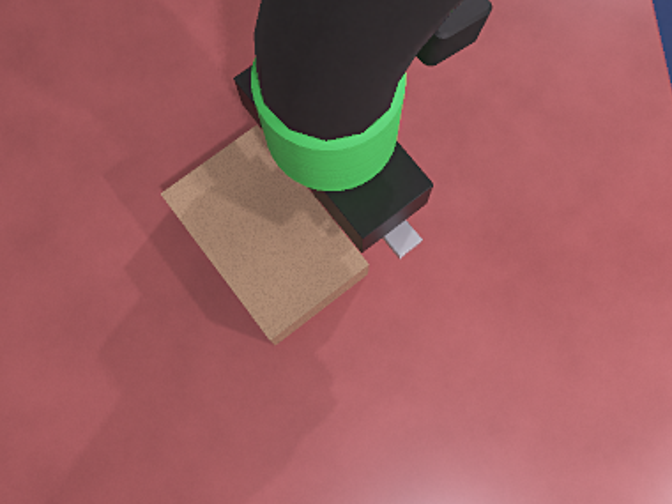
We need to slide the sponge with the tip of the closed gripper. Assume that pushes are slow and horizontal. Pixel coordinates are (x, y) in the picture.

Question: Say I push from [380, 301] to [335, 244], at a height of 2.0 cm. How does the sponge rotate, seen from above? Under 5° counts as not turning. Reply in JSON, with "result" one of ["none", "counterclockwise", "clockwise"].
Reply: {"result": "counterclockwise"}
